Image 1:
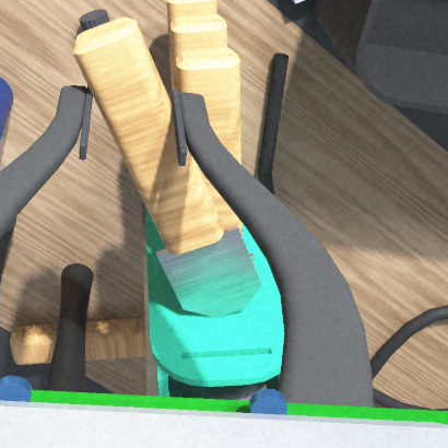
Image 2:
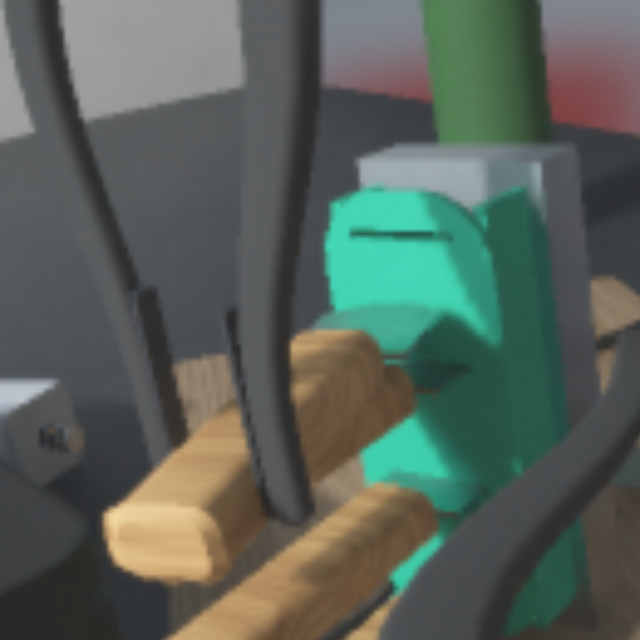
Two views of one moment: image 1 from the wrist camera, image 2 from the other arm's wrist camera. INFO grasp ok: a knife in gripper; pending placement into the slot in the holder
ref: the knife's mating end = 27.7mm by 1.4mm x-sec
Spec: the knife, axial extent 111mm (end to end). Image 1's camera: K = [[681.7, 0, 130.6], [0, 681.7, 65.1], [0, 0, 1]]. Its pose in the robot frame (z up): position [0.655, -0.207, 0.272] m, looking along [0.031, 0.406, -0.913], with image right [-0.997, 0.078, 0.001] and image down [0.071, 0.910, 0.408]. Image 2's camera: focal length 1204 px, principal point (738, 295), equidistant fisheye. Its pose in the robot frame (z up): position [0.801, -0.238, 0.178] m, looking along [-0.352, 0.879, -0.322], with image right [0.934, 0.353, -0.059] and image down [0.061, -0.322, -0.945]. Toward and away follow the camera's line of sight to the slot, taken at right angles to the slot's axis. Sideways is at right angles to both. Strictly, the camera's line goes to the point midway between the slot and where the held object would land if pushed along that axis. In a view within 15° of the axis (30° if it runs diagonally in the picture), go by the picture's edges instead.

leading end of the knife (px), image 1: (229, 312)
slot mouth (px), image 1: (226, 353)
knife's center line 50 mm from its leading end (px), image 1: (178, 199)
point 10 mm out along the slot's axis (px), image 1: (225, 329)
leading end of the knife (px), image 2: (393, 303)
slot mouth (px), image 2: (399, 236)
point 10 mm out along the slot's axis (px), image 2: (372, 249)
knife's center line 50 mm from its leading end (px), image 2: (310, 390)
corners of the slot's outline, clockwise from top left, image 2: (348, 229), (451, 233), (452, 244), (350, 239)
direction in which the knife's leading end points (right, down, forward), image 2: [0.05, -0.32, 0.95]
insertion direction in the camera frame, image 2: [0.35, -0.32, 0.88]
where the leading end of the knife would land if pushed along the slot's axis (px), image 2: (397, 301)
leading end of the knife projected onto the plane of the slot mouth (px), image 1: (229, 316)
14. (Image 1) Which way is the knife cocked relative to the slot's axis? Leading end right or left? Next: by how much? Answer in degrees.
right, 17.4°
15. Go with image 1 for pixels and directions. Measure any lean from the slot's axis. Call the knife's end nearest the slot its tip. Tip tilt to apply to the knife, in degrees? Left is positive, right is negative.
+17.4°
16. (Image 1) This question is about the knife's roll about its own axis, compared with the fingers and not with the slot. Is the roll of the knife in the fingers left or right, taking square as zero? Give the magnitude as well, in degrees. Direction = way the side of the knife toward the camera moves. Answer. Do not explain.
right, 0.1°
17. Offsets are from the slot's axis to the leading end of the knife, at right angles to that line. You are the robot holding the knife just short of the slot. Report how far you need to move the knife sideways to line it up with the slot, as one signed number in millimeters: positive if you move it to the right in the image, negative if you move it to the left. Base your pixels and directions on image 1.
-1.4 mm
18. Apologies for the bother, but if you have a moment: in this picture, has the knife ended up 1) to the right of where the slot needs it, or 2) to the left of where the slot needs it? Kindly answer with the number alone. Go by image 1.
1
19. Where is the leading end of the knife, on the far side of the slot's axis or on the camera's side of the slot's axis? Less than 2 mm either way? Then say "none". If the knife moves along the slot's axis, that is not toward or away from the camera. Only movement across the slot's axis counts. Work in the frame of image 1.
far side
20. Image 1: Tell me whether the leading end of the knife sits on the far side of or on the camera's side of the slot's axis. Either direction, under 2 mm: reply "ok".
far side
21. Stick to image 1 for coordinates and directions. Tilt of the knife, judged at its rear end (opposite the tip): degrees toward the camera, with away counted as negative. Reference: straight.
2.4°
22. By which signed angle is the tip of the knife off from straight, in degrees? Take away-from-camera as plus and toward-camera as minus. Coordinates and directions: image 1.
+2.4°
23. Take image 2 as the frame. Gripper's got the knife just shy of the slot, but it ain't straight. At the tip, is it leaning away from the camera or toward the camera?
Away
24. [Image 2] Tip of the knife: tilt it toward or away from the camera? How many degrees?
Toward, 16.2°
